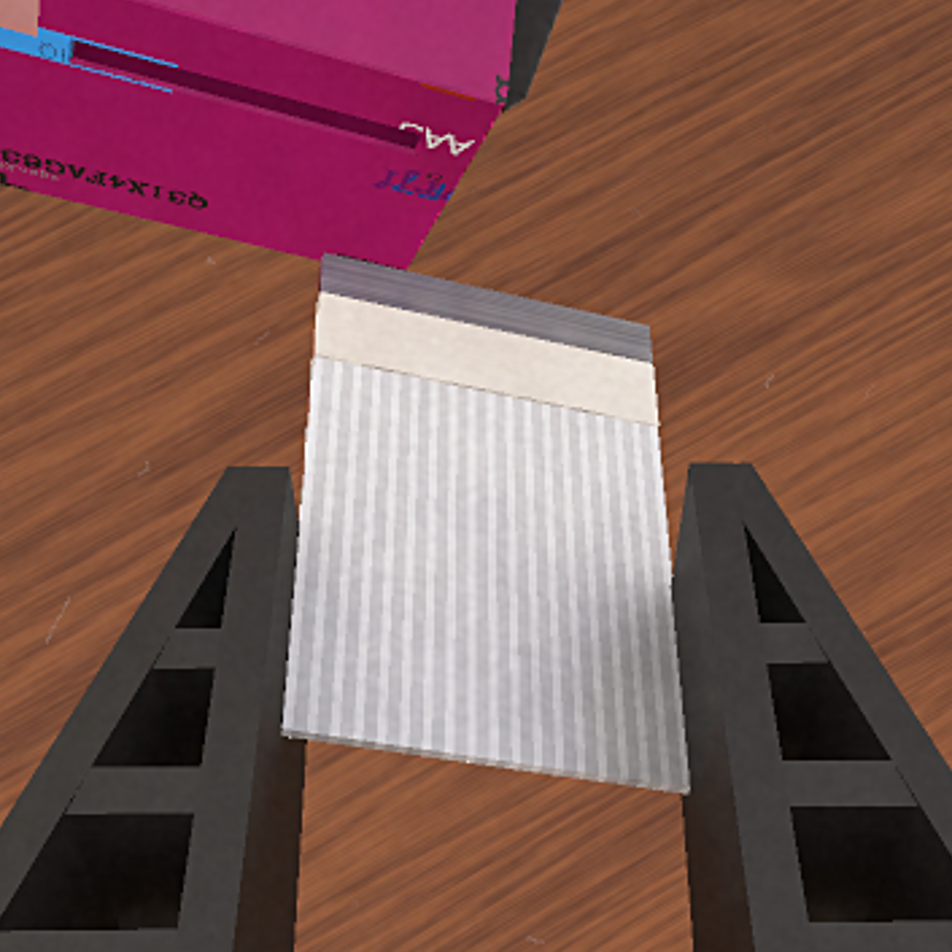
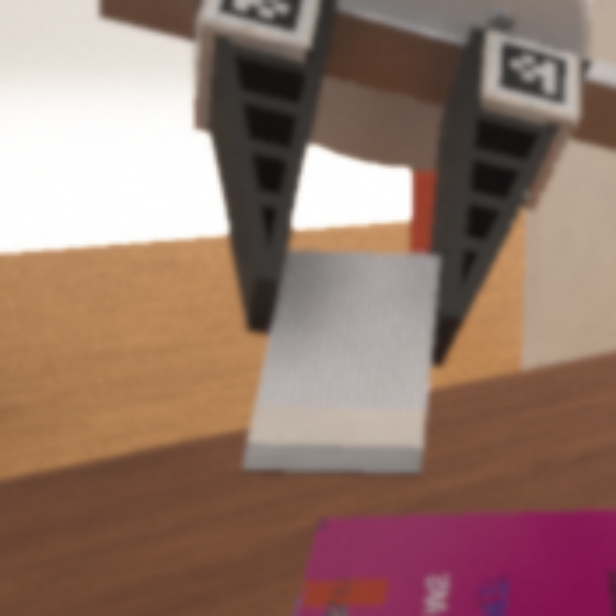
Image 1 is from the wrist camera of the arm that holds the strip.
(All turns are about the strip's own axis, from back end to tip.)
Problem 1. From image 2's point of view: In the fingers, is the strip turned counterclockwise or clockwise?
Counterclockwise
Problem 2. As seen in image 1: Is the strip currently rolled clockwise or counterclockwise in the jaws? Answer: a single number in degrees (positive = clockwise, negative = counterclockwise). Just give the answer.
16
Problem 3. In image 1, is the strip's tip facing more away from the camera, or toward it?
Away
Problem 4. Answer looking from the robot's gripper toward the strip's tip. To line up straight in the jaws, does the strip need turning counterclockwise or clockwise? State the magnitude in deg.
Counterclockwise, 16°
